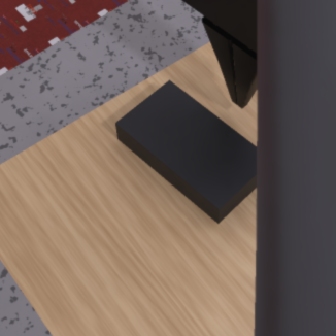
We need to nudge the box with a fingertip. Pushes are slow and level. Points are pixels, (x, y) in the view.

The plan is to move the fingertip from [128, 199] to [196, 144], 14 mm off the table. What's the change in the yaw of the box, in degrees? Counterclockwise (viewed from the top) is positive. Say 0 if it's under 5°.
0
